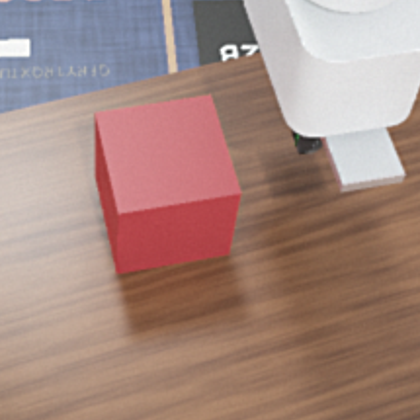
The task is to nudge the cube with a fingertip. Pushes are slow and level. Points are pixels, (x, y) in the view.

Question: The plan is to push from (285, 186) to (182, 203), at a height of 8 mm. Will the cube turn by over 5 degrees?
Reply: No.
